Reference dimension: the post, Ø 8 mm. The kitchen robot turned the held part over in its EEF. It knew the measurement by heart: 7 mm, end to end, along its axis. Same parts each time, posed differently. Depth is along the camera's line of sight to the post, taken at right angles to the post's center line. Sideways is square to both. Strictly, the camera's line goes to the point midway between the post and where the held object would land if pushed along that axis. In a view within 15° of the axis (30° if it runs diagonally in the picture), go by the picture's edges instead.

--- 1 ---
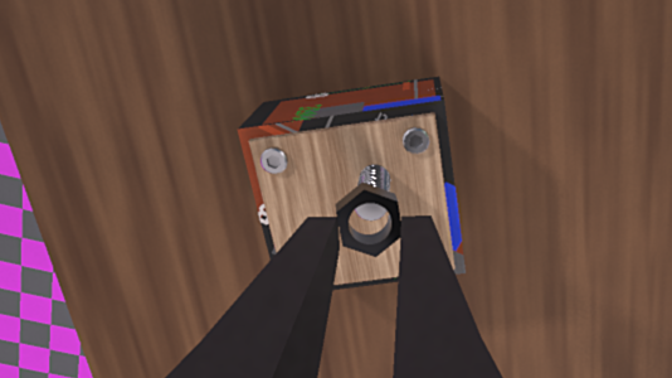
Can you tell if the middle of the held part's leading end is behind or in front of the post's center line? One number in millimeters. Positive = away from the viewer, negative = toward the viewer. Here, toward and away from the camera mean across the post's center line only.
-1.3

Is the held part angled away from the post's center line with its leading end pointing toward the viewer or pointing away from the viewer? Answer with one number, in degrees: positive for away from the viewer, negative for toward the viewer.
5

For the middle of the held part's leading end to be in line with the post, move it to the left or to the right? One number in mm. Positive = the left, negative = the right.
-0.3
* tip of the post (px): (370, 205)
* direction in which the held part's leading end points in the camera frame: [-0.12, -0.35, 0.93]

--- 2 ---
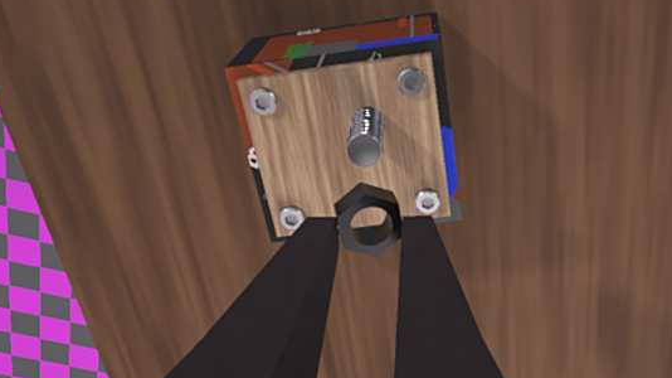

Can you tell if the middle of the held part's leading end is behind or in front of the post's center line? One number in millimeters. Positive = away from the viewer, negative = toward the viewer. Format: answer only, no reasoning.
9.7

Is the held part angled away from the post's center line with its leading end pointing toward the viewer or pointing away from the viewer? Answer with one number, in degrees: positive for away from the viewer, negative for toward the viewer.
2

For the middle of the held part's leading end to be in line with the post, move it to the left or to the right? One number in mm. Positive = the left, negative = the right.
2.4
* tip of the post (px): (363, 150)
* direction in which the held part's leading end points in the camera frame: [-0.21, -0.49, 0.85]

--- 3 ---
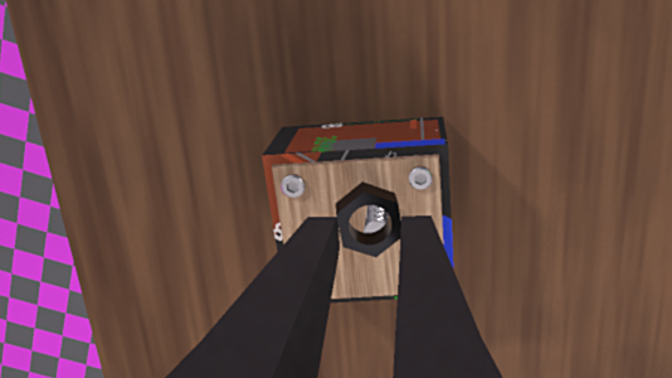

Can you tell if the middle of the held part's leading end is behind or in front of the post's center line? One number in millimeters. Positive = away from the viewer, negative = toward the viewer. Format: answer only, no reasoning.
-15.8

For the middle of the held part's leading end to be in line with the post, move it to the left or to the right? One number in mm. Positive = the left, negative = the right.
-3.0
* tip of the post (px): (378, 234)
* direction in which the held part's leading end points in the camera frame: [-0.13, -0.42, 0.90]

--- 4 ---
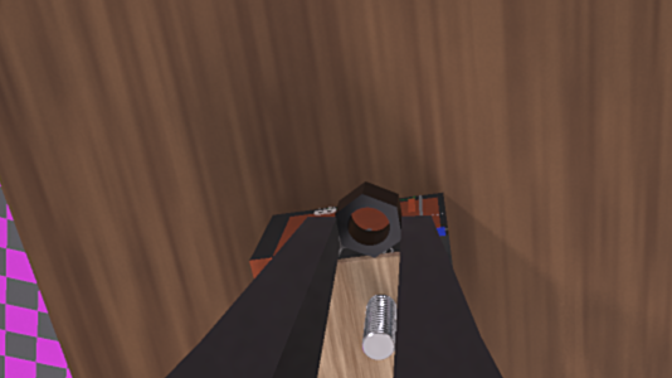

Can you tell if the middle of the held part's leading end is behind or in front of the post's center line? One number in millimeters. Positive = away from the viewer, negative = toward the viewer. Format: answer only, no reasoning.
-34.5

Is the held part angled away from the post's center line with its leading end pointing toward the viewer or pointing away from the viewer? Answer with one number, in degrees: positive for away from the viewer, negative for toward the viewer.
-5

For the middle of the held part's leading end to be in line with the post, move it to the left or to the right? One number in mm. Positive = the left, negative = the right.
-4.6
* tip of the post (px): (378, 346)
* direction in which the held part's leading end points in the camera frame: [0.04, -0.50, 0.86]

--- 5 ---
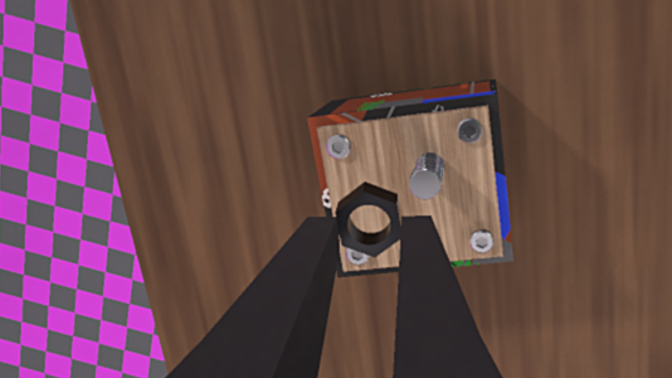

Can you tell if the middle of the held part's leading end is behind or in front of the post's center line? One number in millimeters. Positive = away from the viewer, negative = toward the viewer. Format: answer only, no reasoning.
3.6

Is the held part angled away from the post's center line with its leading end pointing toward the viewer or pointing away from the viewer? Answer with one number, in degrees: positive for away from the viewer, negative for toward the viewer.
-1

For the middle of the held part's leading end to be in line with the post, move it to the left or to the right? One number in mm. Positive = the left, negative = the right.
-8.9
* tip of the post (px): (424, 184)
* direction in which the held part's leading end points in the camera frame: [-0.01, -0.42, 0.91]

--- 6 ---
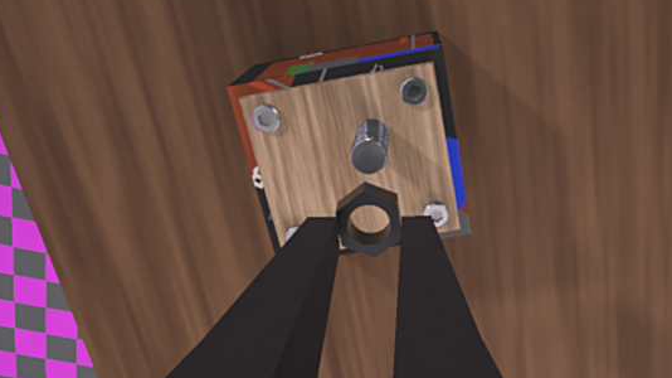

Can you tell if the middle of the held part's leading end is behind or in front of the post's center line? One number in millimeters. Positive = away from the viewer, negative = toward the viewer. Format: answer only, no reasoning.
10.4

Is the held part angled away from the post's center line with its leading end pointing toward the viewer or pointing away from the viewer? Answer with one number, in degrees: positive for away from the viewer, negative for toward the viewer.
0

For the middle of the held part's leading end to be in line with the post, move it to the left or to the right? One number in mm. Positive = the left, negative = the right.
2.4
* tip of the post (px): (368, 157)
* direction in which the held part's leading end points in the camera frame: [-0.01, -0.42, 0.91]
